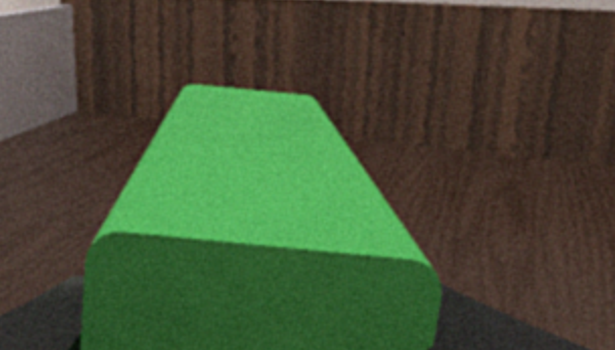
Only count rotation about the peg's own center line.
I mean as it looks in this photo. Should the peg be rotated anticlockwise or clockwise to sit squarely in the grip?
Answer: anticlockwise
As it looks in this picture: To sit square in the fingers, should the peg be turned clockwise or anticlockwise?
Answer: anticlockwise
